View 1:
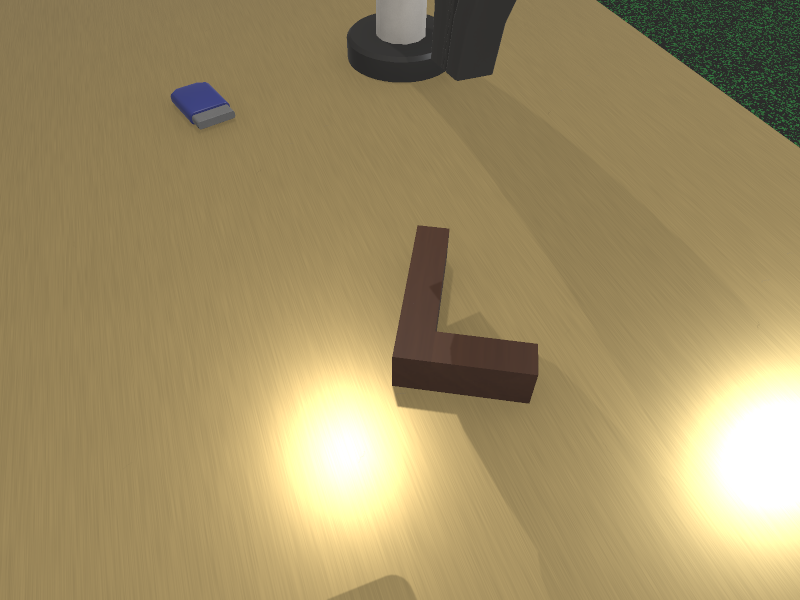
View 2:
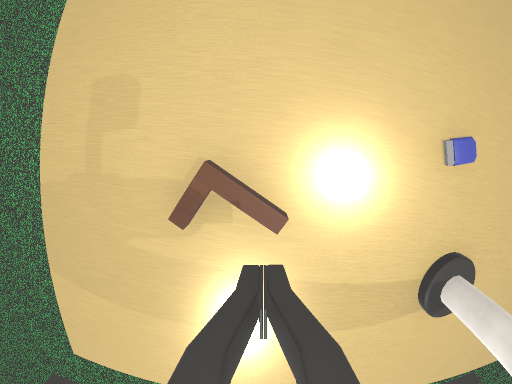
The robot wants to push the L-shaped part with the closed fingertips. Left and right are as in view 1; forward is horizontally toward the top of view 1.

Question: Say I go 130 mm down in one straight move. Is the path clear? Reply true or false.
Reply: false
